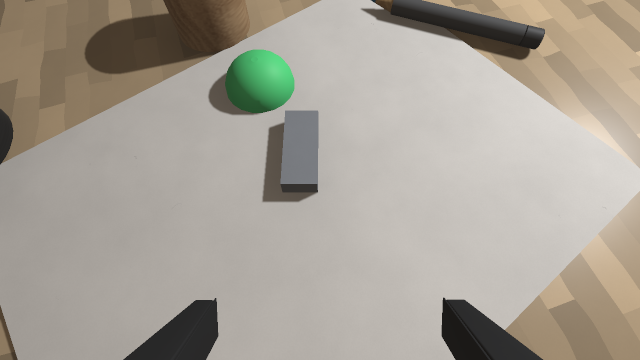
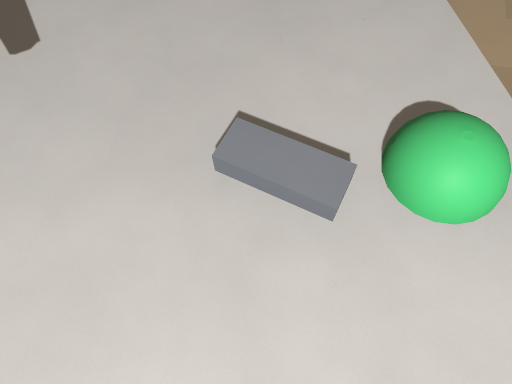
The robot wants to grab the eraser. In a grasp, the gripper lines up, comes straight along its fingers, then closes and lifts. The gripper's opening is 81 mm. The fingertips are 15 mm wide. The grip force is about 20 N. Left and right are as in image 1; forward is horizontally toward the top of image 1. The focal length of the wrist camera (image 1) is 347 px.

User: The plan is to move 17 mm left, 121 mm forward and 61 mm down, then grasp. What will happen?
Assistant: It's held firmly, and lifts cleanly.

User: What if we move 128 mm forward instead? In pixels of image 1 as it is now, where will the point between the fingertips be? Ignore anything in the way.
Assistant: [326, 60]

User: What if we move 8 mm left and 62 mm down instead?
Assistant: [312, 330]
